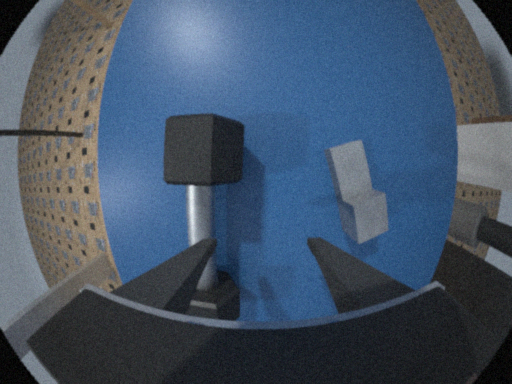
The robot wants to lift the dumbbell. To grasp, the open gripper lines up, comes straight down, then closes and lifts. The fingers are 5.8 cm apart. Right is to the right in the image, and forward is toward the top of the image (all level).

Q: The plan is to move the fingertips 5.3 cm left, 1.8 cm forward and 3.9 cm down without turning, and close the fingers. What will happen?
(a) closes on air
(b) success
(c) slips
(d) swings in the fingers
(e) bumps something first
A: d

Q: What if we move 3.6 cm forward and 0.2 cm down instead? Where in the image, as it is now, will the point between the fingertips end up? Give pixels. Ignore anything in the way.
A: (262, 184)

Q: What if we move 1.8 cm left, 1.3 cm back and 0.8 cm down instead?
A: (236, 252)

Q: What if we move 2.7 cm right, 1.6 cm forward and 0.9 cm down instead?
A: (302, 213)

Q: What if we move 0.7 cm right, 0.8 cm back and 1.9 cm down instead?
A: (271, 240)

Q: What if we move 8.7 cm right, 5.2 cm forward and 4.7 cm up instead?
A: (441, 168)

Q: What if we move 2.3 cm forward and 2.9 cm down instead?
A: (262, 196)

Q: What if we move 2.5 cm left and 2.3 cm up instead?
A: (214, 259)

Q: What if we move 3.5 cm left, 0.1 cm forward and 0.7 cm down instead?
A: (209, 234)
